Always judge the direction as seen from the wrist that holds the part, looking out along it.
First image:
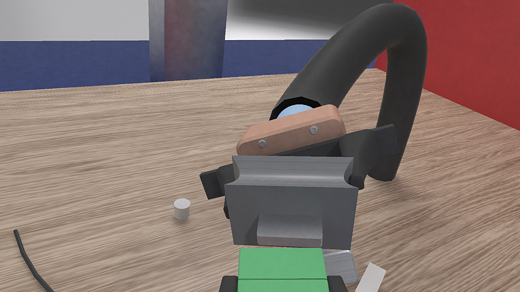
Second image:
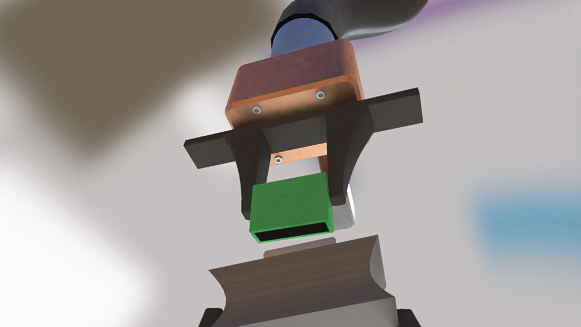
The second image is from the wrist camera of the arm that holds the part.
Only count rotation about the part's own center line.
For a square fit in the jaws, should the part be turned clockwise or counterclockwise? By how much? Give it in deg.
15 degrees clockwise
